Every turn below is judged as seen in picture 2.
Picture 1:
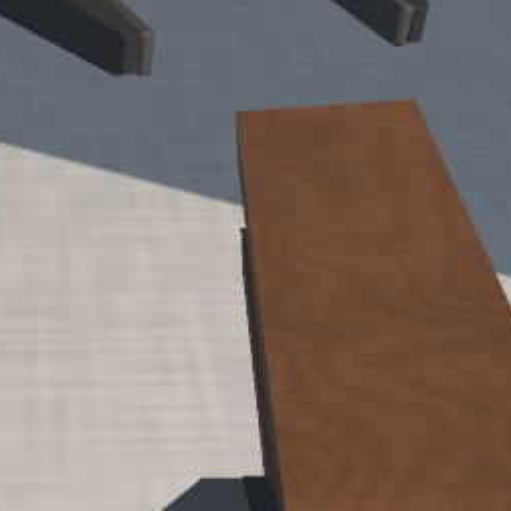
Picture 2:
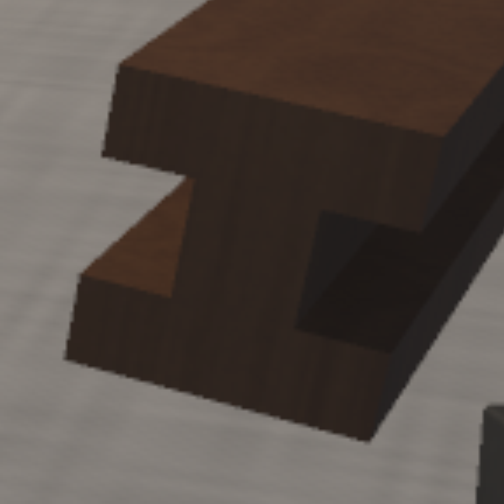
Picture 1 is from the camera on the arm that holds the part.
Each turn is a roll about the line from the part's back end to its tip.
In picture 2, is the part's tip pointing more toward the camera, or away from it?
toward

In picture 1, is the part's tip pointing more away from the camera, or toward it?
away

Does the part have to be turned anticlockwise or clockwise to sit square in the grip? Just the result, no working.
anticlockwise
